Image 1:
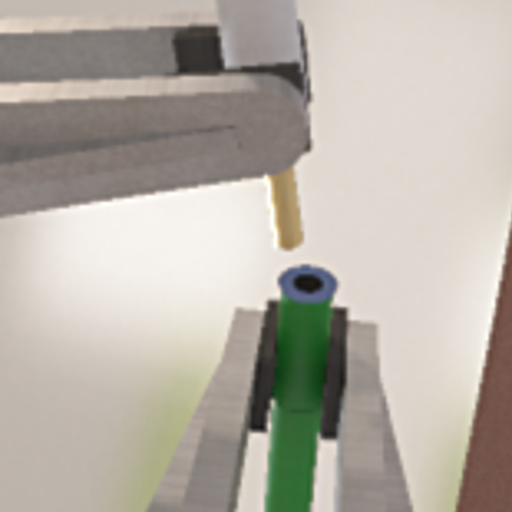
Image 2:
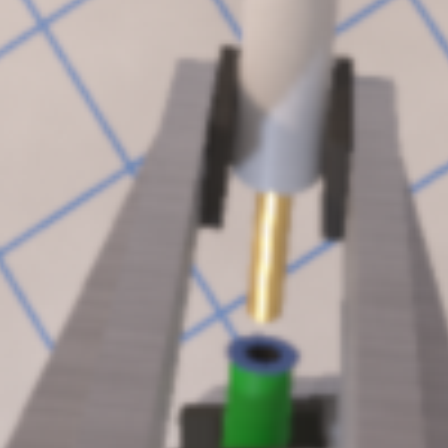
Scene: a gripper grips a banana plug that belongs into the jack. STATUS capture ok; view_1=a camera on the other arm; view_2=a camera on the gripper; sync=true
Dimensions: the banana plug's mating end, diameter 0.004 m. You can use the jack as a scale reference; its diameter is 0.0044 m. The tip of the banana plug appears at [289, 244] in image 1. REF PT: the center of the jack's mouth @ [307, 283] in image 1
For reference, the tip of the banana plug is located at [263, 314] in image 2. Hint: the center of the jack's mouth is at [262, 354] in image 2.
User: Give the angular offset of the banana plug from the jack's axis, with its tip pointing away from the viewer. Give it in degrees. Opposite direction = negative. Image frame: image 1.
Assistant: 1
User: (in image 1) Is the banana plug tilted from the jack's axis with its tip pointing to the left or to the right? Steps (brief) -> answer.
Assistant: Tip at [289, 244]
30 mm back along its center line: [261, 41]
If it were straight, that would be at [305, 40]
The difference has a component of 44.3 px to the left
At about 8.19 px/mm, that's 44.3 / 8.19 = 5.4 mm
Its rear end leans asin(5.4 / 30) = 10° that way, so its tip points to the right
=> right
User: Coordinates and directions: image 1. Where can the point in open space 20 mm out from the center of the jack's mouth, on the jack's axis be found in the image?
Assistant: [319, 155]
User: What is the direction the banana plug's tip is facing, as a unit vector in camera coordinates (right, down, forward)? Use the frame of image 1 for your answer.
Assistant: [0.10, 0.90, 0.41]
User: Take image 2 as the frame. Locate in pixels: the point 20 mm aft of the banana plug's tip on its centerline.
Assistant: [278, 151]
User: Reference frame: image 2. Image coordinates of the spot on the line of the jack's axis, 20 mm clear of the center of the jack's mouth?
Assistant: [277, 178]
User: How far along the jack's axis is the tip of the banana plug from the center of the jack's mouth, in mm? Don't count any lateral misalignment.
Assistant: 6.0 mm
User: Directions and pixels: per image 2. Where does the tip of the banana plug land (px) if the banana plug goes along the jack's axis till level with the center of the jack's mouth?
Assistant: [259, 367]
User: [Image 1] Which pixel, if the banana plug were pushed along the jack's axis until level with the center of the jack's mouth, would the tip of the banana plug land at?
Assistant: [286, 281]
